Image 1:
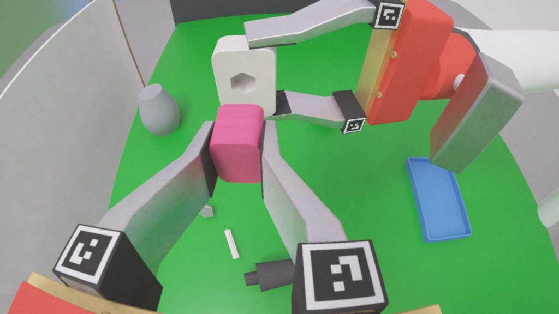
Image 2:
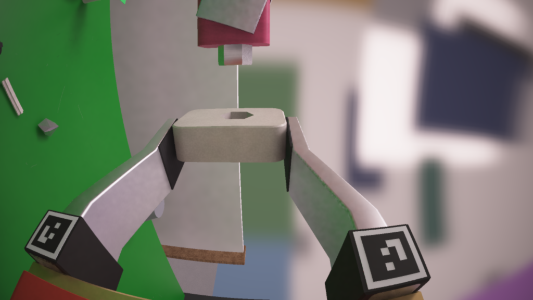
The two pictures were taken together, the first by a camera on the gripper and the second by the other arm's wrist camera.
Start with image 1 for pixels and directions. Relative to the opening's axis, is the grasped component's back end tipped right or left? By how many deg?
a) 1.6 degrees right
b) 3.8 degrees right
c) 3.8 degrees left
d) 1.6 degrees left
d
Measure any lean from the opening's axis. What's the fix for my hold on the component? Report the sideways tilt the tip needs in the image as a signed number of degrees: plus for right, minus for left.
-1.6°
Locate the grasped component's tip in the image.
[245, 113]
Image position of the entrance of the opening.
[243, 83]
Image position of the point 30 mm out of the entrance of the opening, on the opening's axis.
[237, 123]
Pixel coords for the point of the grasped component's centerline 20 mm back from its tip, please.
[240, 146]
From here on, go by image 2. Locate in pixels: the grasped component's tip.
[235, 65]
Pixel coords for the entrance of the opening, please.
[236, 115]
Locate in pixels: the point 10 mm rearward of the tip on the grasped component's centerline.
[234, 42]
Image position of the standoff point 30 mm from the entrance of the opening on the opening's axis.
[235, 51]
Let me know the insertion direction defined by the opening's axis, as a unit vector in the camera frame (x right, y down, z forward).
[0.00, 0.92, 0.38]
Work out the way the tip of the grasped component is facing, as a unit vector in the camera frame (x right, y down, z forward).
[0.00, 0.93, 0.36]
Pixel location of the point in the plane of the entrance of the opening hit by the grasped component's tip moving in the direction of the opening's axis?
[236, 116]
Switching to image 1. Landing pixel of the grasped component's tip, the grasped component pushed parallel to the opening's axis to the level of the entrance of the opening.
[249, 83]
